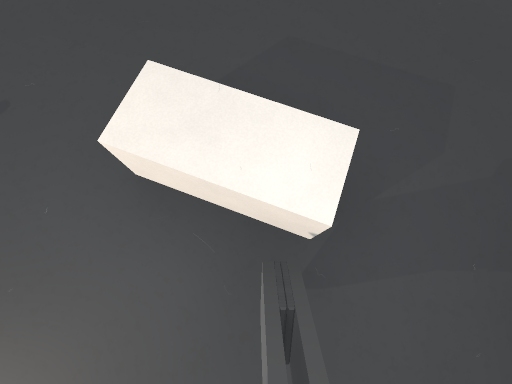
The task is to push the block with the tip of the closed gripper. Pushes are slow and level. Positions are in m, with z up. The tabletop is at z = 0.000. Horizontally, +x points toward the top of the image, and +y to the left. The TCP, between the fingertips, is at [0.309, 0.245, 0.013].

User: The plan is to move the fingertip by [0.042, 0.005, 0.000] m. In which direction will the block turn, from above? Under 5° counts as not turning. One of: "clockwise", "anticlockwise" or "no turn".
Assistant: anticlockwise
